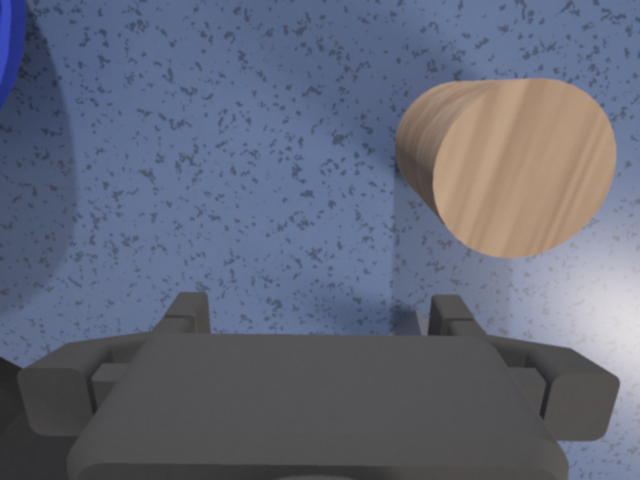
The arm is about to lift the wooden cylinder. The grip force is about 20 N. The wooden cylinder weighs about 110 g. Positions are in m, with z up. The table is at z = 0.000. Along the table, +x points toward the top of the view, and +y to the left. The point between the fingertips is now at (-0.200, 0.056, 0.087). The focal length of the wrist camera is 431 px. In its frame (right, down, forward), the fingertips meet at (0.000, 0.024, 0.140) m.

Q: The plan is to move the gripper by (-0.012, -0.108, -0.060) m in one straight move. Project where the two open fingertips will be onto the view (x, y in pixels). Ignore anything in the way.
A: (476, 272) and (629, 273)

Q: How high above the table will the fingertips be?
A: 0.027 m

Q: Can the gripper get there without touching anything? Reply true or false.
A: true

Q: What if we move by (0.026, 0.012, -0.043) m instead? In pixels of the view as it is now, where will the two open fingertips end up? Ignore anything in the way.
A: (199, 203) and (377, 205)

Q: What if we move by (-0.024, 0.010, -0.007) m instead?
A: (192, 365) and (391, 367)

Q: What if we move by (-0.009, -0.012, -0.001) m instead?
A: (249, 338) and (463, 340)

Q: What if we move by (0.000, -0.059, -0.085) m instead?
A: (367, 231) and (506, 232)
